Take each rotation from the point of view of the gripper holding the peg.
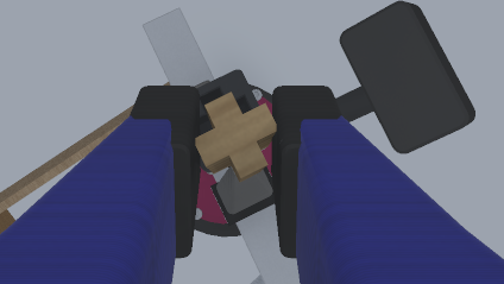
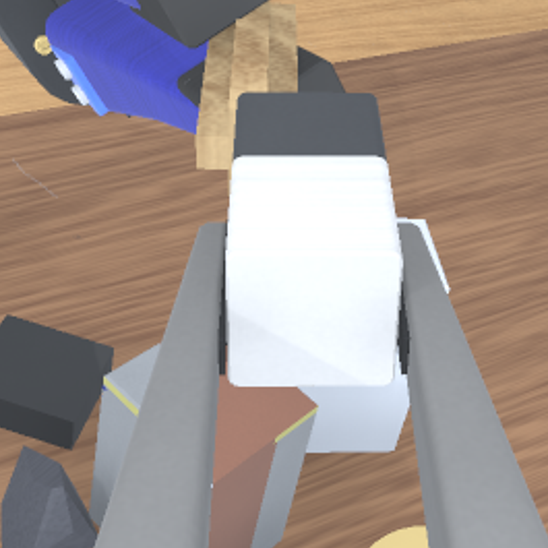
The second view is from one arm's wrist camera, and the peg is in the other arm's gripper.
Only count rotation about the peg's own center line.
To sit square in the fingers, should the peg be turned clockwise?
Yes
